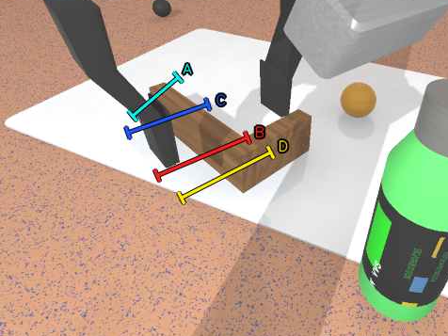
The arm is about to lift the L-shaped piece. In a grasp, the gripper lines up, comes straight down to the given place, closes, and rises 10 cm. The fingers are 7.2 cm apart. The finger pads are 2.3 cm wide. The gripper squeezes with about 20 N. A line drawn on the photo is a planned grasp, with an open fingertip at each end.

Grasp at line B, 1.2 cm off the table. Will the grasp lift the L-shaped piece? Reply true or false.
true
